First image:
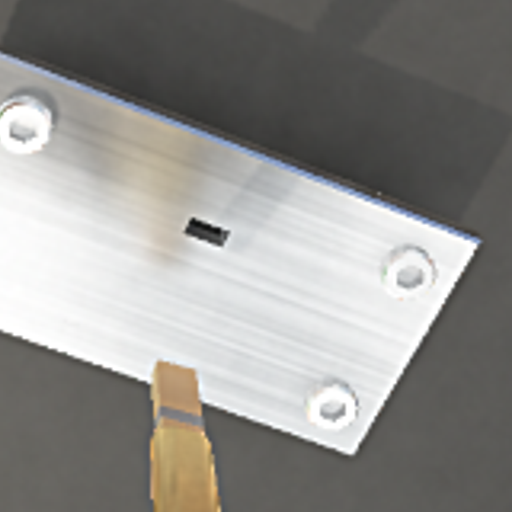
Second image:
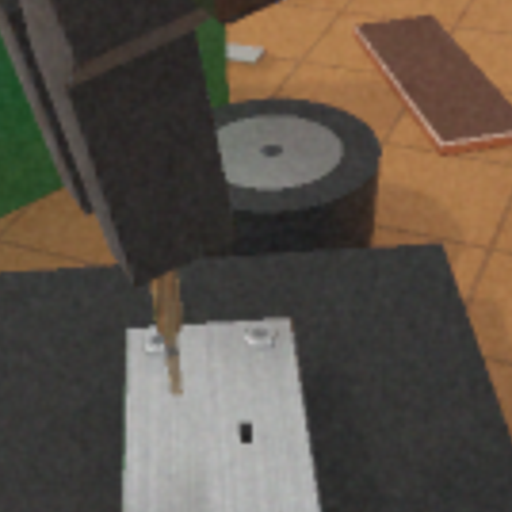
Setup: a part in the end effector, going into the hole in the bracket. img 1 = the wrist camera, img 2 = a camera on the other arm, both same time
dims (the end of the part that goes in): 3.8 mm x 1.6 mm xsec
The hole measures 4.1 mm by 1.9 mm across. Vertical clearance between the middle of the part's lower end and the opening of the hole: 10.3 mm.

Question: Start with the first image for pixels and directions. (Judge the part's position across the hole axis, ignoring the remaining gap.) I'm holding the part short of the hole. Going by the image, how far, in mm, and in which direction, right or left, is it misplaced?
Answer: 5 mm, left
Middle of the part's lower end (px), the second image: (175, 386)
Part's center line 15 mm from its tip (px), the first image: (183, 475)
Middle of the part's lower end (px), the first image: (173, 371)
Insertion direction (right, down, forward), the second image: [0.05, 0.65, 0.76]
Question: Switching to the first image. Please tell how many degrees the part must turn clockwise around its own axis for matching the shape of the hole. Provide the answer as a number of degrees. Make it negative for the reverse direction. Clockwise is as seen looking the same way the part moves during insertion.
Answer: +5
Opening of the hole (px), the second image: (245, 432)
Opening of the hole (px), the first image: (206, 232)
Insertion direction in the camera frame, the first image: [0.00, -0.37, 0.93]
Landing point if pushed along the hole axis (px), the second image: (181, 437)
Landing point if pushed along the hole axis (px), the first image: (167, 312)
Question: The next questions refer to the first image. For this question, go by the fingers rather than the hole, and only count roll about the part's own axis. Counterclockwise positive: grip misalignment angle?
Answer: -17°
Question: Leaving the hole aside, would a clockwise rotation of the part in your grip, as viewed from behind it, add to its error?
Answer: Yes
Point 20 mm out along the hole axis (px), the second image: (242, 326)
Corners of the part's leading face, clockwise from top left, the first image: (156, 358), (196, 369), (190, 383), (151, 373)
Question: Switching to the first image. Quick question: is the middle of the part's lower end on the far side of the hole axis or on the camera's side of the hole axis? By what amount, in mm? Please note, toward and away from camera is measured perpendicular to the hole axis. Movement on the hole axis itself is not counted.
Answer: Far side, 8 mm
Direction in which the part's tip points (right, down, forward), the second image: [0.05, 0.65, 0.76]
